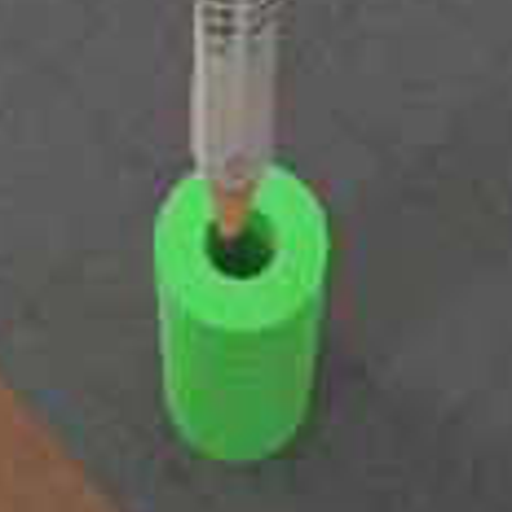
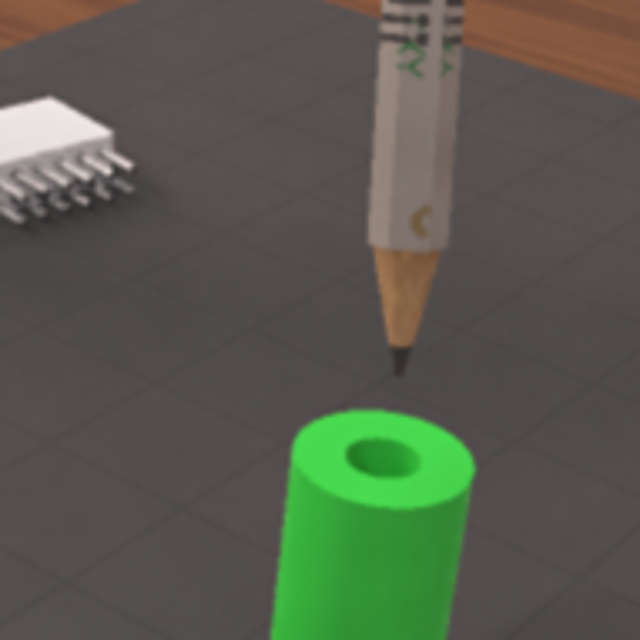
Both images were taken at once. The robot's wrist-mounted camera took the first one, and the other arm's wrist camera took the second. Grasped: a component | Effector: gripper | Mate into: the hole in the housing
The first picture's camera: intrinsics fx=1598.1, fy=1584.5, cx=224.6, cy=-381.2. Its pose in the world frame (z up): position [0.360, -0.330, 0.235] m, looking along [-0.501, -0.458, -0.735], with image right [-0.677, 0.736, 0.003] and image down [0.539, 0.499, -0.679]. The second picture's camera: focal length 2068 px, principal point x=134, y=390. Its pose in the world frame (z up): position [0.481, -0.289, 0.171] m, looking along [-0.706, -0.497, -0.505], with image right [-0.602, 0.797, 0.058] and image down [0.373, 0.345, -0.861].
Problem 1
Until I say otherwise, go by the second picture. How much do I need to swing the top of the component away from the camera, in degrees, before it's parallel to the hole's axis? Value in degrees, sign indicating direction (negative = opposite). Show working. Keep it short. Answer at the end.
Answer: If it were straight, the component would be seen about 61° from end-on
It's seen about 78° from end-on
Its top leans 78 - 61 = 17° farther from the camera, so its bottom points closer to the camera
Final answer: -17

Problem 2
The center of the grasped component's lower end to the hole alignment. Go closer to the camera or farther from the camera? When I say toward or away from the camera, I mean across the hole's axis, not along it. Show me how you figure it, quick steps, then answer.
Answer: The second picture: bottom at x=398, y=376, hole at x=383, y=457
The first picture: bottom at x=229, y=250, hole at x=241, y=241
Let g be the gap along the axis, d the offset away from the second picture's camera, and s the offset to the right in the second picture
s ≈ 0.4 mm
In the second picture it looks 8.7 mm out along the axis: 0.85 g + 0.52 d = 8.7
In the first picture it looks -0.9 mm out along the axis: 0.36 g + 0.9 d - 0.22 s = -0.9
Solving: g = 14.3 mm, d = -6.6 mm
Final answer: farther

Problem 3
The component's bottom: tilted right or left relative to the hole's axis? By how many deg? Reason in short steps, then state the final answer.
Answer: Bottom at x=398, y=376
30 mm back along its center line: x=417, y=87
If it were straight, that would be at x=436, y=109
The difference has a component of 22.3 px left
At about 10.18 px/mm, that's 22.3 / 10.18 = 2.2 mm
Its top leans asin(2.2 / 30) = 4° that way, so its bottom points right
Final answer: 4° right

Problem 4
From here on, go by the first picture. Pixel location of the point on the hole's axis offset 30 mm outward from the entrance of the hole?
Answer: x=244, y=127

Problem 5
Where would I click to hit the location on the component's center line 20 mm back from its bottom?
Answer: x=232, y=115

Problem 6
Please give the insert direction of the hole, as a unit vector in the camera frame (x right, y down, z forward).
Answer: [0.00, 0.68, 0.73]

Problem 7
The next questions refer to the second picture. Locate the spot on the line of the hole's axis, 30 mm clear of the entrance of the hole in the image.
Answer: x=417, y=213

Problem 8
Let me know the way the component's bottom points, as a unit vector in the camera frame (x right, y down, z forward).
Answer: [-0.04, 0.98, 0.22]

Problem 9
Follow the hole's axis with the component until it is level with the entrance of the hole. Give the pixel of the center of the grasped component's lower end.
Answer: x=382, y=489

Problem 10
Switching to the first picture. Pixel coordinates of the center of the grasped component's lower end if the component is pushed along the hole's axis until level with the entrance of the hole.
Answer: x=229, y=298

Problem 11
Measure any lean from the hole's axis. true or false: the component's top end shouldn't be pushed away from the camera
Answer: true

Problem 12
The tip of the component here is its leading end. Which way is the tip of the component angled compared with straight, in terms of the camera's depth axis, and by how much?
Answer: Toward the camera, 18°
